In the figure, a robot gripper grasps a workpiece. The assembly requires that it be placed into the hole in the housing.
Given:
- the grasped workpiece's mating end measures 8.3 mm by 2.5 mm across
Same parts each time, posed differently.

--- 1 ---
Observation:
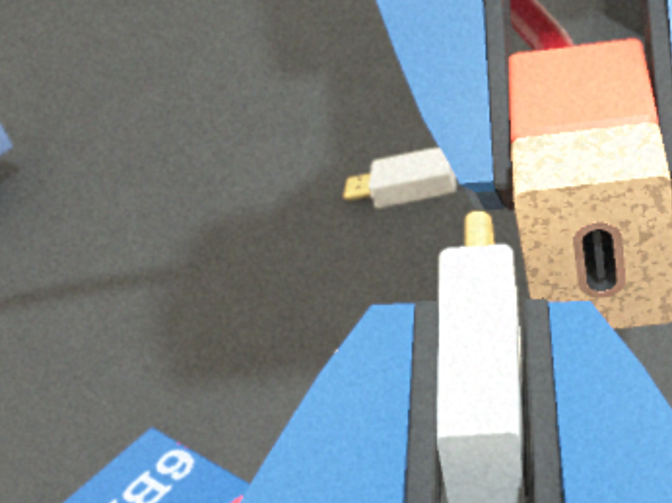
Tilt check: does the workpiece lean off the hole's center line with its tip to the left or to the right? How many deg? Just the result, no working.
0°

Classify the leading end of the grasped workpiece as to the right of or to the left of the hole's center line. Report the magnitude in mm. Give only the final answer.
11.5 mm left

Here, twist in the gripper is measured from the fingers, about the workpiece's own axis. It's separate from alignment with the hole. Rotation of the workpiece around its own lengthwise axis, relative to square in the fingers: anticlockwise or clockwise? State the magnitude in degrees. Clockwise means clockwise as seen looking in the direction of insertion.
4° anticlockwise

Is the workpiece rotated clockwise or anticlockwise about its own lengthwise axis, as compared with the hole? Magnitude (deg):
3° clockwise
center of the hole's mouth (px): [599, 261]
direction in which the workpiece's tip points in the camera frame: [-0.03, -0.65, 0.76]

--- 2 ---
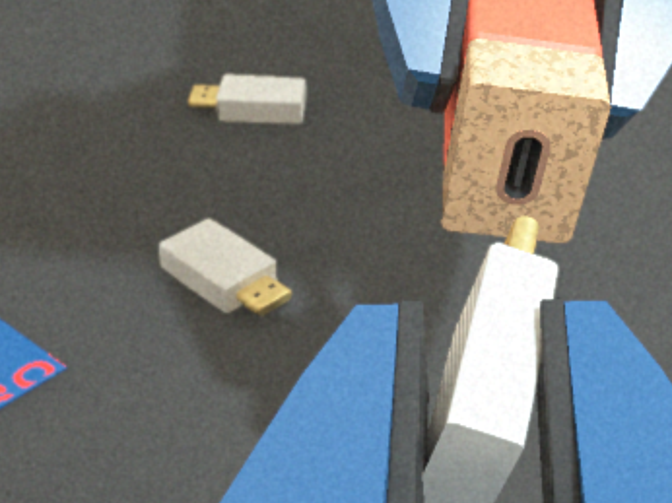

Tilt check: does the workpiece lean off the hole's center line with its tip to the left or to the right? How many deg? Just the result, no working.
11° right

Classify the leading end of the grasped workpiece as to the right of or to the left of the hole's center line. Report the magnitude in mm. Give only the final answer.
1.0 mm left

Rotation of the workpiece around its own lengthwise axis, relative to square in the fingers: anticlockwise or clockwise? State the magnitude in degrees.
17° clockwise

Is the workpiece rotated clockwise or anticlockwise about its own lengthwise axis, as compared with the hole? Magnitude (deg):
7° clockwise
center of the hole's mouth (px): [522, 168]
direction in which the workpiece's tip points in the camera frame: [0.15, -0.62, 0.77]

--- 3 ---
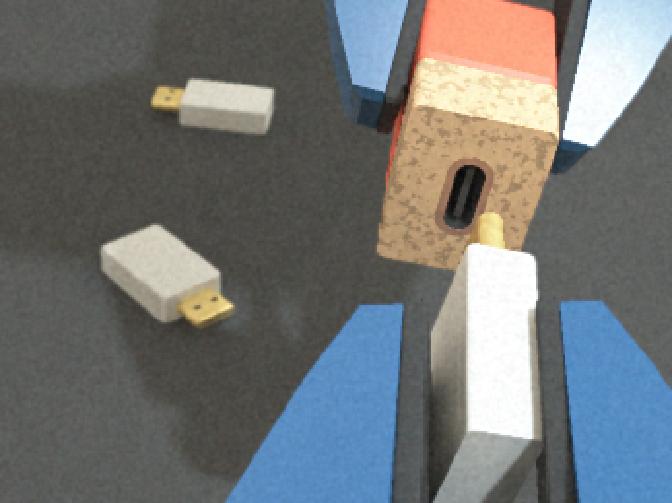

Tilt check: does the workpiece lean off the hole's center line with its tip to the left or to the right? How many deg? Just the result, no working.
2° left

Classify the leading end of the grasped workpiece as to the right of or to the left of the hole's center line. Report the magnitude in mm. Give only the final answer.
1.9 mm right

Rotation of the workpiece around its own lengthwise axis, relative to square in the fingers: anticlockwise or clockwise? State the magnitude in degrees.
17° clockwise

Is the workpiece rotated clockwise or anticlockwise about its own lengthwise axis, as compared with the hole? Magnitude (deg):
3° clockwise
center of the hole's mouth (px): [463, 197]
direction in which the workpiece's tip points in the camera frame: [-0.03, -0.65, 0.76]

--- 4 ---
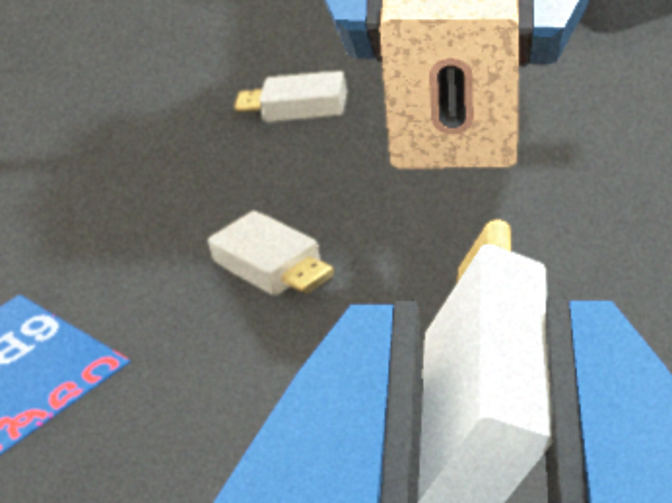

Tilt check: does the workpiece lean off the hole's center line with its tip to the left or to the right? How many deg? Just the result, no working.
1° right

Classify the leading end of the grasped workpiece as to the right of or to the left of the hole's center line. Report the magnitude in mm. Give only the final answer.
3.4 mm right

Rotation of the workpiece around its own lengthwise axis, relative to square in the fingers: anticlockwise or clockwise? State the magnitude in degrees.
27° clockwise

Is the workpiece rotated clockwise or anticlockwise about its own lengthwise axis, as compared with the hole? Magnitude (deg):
27° clockwise
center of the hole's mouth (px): [451, 97]
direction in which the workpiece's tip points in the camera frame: [-0.02, -0.59, 0.81]

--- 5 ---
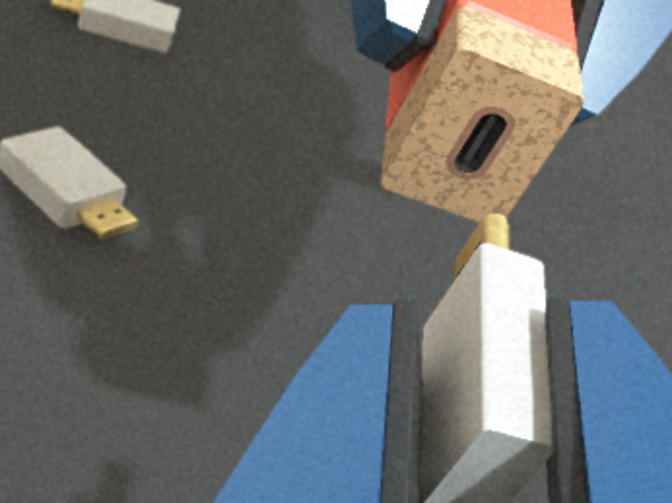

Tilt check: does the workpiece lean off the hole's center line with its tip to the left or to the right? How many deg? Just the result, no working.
0°

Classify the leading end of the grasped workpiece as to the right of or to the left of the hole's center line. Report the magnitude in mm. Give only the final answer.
0.0 mm

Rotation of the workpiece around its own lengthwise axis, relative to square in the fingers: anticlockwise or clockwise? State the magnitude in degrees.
27° clockwise

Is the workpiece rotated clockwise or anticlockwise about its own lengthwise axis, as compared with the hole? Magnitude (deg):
0°
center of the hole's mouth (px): [479, 143]
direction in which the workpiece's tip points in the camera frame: [-0.03, -0.65, 0.76]

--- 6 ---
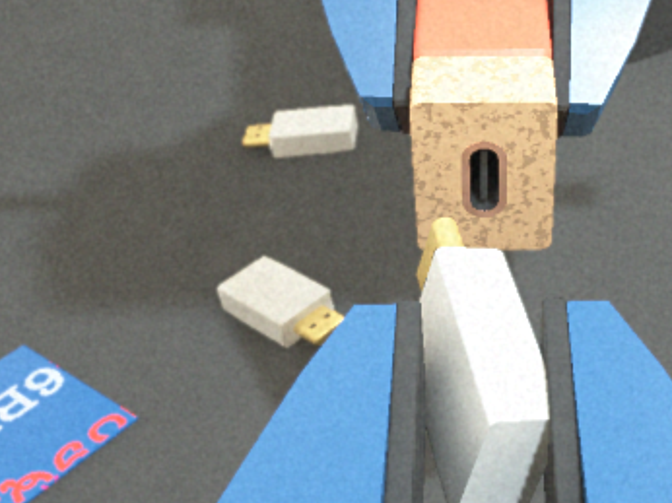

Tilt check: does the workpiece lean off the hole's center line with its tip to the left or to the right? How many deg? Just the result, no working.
13° left

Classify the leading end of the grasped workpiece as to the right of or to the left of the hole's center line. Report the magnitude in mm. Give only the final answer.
4.9 mm left

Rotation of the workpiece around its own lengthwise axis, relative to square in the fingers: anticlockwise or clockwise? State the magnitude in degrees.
16° clockwise

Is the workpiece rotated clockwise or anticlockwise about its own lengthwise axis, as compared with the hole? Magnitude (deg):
16° clockwise
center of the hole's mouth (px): [484, 180]
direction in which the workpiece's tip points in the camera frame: [-0.26, -0.60, 0.76]

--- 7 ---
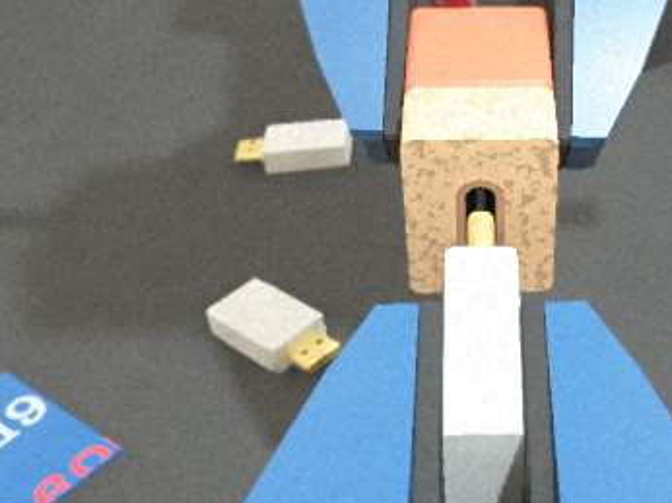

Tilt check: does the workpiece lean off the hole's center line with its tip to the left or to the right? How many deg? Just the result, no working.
0°

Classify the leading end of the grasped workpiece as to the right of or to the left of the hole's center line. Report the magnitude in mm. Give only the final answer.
0.0 mm

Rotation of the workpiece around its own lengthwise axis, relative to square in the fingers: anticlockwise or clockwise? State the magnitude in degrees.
0°

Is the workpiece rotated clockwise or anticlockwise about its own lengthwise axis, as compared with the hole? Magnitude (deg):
0°
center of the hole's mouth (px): [480, 220]
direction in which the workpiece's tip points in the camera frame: [-0.03, -0.65, 0.76]

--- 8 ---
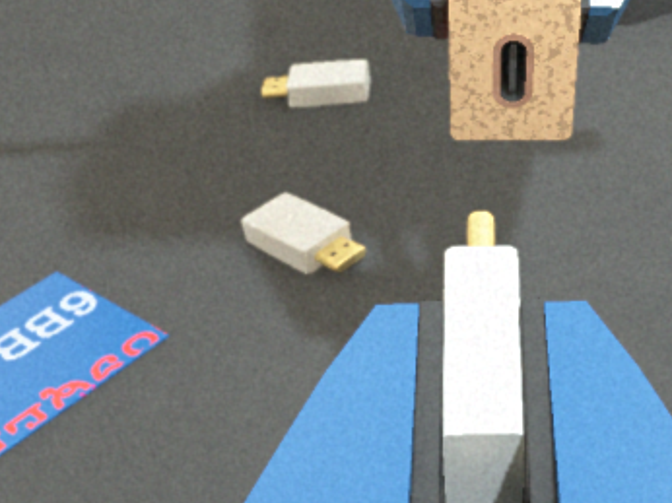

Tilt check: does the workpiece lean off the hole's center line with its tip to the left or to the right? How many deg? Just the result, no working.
0°

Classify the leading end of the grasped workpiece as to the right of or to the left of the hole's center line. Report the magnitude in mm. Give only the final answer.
4.0 mm left

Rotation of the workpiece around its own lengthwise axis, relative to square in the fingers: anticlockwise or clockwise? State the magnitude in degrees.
0°

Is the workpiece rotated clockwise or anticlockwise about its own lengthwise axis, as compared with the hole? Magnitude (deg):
1° anticlockwise
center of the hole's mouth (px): [513, 71]
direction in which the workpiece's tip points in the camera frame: [-0.03, -0.65, 0.76]
